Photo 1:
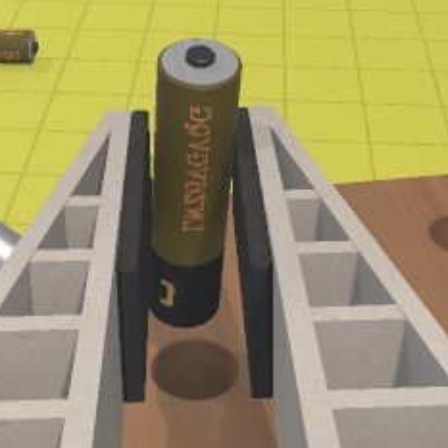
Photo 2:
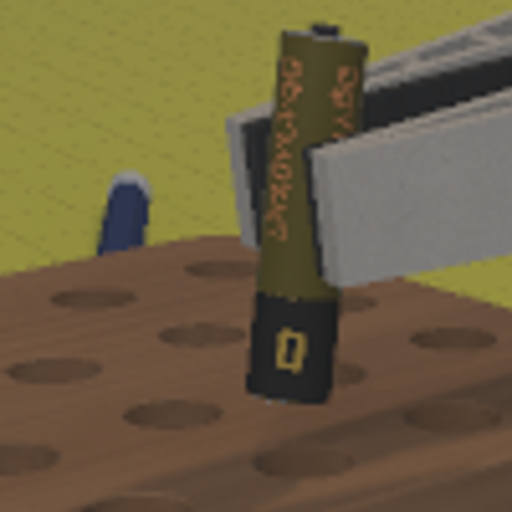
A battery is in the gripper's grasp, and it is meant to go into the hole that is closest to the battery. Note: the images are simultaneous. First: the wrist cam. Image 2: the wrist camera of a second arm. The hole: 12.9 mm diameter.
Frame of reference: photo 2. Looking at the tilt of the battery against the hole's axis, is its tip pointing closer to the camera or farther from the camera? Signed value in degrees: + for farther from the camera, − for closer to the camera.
-8
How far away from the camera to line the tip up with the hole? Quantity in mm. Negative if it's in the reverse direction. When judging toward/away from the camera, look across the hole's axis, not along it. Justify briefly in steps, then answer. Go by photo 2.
Photo 2: tip at (288, 397), hole at (304, 461)
Photo 1: tip at (183, 301), hole at (195, 367)
Let g be the gap along the axis, d the offset away from photo 2's camera, and s the offset to the right in photo 2
s ≈ -1.8 mm
In photo 2 it looks 7.9 mm out along the axis: 0.94 g + 0.34 d = 7.9
In photo 1 it looks -1.8 mm across the axis (right is positive): 0.86 d - 0.52 s = -1.8
Solving: g = 9.6 mm, d = -3.2 mm
Final answer: +3.2
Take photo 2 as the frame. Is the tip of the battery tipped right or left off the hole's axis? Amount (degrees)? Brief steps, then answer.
Tip at (288, 397)
30 mm back along its center line: (312, 154)
If it were straight, that would be at (280, 156)
The difference has a component of 32.8 px right
At about 8.45 px/mm, that's 32.8 / 8.45 = 3.9 mm
Its upper end leans asin(3.9 / 30) = 7° that way, so its tip points left
Final answer: left, 7°
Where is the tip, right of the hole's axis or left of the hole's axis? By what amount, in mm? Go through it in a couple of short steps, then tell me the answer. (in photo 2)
Tip at (288, 397), hole at (304, 461)
Gap along the axis ≈ 9.6 mm
Pushed straight in, it lands at (290, 469)
Its miss has a component of 14.7 px left
Scale that way ≈ 8.0 px/mm
Offset = 14.7 / 8.0 = 1.8 mm
Final answer: left, 1.8 mm
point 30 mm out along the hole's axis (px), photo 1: (196, 196)
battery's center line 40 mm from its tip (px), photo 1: (198, 86)
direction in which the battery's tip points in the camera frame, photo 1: [-0.06, 0.81, 0.59]
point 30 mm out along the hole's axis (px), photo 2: (297, 229)
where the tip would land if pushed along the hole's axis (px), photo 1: (183, 352)
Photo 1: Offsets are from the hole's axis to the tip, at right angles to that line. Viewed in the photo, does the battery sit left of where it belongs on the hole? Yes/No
Yes
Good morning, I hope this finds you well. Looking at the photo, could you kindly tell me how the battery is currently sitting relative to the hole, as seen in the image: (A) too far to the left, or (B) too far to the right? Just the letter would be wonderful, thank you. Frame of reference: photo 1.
A
